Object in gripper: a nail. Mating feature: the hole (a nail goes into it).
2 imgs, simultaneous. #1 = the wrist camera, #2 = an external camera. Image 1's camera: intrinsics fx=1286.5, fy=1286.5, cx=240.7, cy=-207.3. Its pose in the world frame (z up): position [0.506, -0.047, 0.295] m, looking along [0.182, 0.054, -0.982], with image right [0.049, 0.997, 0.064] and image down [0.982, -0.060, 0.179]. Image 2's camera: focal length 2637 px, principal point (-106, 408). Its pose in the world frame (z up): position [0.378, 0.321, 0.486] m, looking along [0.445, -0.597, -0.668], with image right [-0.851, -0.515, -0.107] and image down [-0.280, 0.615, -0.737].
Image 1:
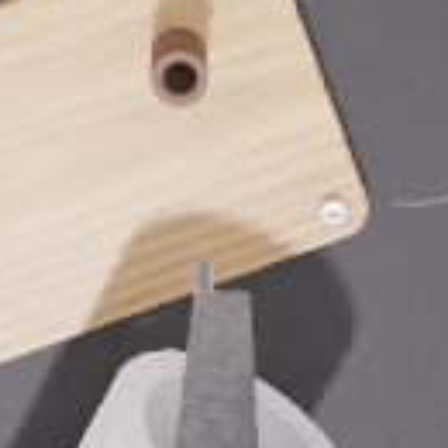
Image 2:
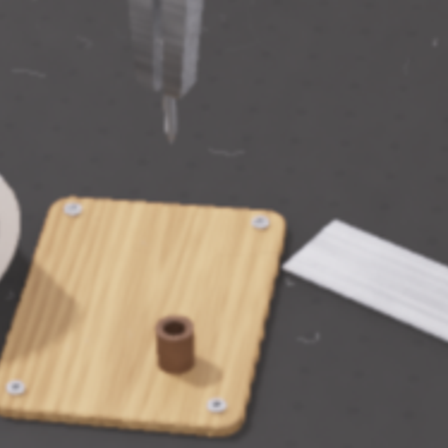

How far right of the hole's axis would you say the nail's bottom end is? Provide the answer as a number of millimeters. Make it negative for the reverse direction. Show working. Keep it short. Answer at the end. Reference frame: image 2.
Tip at (171, 143), hole at (174, 327)
Gap along the axis ≈ 49.3 mm
Pushed straight in, it lands at (180, 333)
Its miss has a component of 5.5 px right
Scale that way ≈ 4.83 px/mm
Offset = 5.5 / 4.83 = 1.1 mm
So: 1.1
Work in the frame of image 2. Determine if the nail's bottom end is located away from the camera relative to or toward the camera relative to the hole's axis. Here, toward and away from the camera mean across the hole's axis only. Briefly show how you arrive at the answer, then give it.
Image 2: tip at (171, 143), hole at (174, 327)
Image 1: tip at (200, 251), hole at (179, 79)
Let g be the gap along the axis, d the offset away from image 2's camera, and s the offset to the right in image 2
s ≈ 1.1 mm
In image 2 it looks 35.9 mm out along the axis: 0.76 g + 0.65 d = 35.9
In image 1 it looks 1.4 mm across the axis (right is positive): -0.87 d - 0.49 s = 1.4
Solving: g = 49.1 mm, d = -2.2 mm
So: toward
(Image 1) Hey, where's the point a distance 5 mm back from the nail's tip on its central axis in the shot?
(202, 277)
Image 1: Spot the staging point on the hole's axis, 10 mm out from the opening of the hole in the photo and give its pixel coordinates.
(181, 109)
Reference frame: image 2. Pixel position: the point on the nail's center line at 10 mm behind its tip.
(169, 101)
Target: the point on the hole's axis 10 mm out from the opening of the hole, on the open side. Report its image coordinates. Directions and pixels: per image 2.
(172, 290)
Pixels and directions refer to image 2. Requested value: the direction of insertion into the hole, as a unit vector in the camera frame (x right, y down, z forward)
[0.11, 0.74, 0.67]
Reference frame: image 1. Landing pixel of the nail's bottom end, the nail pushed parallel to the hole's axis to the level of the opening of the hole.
(188, 65)
